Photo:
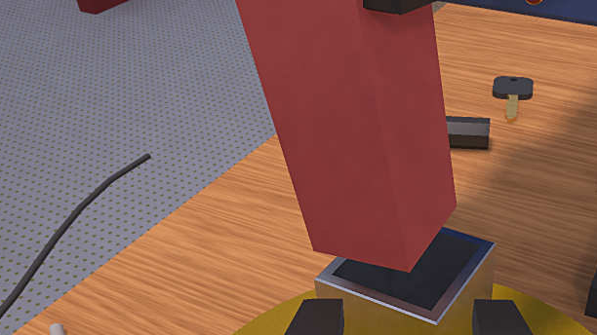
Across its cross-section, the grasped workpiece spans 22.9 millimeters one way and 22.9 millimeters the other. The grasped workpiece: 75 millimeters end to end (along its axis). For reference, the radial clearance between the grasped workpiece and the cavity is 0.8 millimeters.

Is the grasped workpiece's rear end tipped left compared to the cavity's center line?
Yes
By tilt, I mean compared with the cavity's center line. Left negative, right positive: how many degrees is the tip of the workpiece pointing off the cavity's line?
7°
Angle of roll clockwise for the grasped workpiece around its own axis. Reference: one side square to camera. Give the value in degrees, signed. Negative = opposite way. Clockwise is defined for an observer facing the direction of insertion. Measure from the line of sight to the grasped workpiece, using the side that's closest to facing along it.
36
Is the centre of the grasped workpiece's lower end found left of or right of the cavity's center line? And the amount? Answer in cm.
Left, 0.4 cm
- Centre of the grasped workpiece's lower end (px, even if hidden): (386, 230)
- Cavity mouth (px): (407, 259)
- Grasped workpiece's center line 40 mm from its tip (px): (348, 49)
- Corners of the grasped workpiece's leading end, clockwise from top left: (368, 193), (454, 208), (408, 272), (317, 251)
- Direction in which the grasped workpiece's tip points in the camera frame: [0.14, 0.74, 0.65]
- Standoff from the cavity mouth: 0.9 cm
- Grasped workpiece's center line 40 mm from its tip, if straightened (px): (377, 47)
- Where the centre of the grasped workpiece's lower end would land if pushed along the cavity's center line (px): (388, 261)
